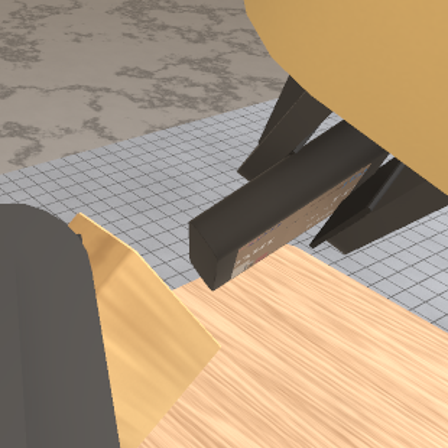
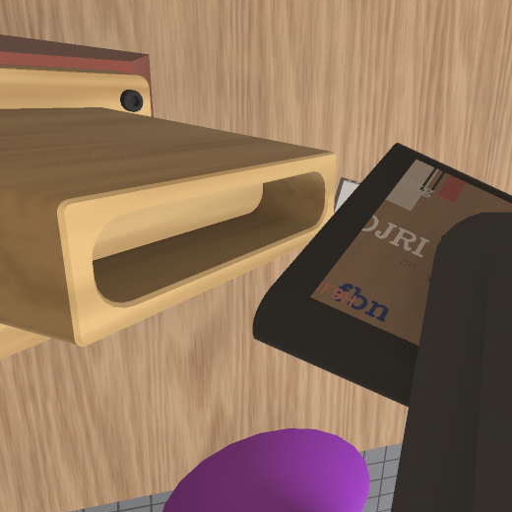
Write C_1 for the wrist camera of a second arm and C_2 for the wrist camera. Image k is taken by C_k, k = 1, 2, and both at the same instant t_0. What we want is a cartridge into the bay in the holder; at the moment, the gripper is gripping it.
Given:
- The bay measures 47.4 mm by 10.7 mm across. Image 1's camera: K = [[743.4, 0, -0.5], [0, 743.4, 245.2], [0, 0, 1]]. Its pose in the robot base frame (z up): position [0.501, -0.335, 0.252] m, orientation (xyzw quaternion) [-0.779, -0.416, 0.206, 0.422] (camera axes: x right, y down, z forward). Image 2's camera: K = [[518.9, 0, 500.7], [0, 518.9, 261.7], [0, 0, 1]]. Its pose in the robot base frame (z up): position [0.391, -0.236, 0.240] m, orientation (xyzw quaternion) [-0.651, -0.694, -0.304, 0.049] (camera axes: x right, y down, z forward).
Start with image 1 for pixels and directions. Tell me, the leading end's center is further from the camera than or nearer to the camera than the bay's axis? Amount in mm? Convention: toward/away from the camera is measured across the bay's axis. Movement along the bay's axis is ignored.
7 mm further
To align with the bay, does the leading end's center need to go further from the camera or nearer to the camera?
nearer
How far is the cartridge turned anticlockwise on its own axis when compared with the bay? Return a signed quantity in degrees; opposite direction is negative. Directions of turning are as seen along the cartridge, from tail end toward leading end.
23
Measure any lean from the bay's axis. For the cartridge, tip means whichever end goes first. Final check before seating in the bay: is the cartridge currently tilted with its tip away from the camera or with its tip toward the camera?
It is tilted with its tip 2° away from the camera.
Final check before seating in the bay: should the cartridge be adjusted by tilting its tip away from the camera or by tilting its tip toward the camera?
It should be adjusted by tilting its tip 2° toward the camera.
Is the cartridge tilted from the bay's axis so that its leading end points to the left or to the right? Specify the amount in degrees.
17 degrees left
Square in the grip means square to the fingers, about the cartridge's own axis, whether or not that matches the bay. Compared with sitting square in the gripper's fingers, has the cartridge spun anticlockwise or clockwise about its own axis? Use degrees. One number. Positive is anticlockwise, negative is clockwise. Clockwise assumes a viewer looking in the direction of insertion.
-11
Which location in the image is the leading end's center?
(201, 260)
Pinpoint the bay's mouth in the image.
(156, 284)
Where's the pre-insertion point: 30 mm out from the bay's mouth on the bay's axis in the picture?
(245, 178)
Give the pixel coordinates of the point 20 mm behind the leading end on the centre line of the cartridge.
(278, 210)
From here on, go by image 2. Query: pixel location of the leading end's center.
(339, 225)
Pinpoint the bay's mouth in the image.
(244, 223)
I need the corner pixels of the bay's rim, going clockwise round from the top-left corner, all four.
(92, 224), (328, 169), (326, 222), (102, 315)
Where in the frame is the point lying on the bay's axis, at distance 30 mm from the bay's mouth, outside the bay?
(429, 264)
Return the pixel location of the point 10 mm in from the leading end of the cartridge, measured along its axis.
(395, 251)
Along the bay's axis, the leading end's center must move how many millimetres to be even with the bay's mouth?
11 mm
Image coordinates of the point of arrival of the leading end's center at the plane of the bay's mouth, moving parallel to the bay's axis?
(277, 212)
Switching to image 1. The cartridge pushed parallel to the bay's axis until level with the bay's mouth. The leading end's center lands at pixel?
(169, 298)
